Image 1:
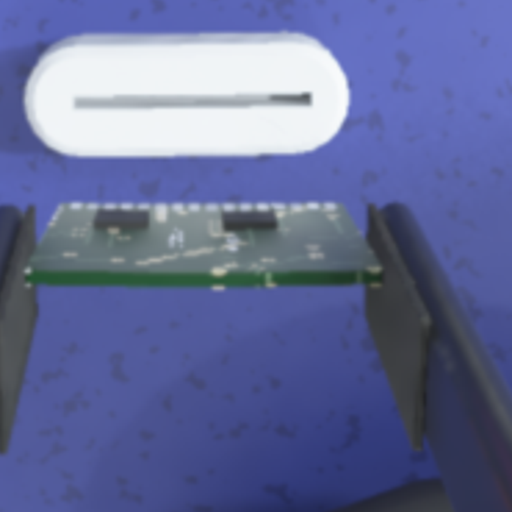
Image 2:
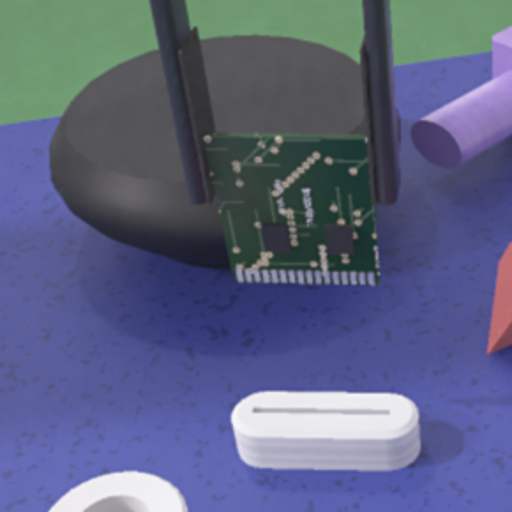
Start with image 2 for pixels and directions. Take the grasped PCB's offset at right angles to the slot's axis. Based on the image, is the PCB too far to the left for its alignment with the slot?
No
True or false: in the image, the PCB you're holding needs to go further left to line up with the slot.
True
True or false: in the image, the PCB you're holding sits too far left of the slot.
False
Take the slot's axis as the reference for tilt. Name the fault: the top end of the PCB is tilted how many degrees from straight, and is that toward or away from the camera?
5.4 degrees toward the camera
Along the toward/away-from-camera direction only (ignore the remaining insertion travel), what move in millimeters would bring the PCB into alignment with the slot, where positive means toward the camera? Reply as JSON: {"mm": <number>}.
{"mm": 7}
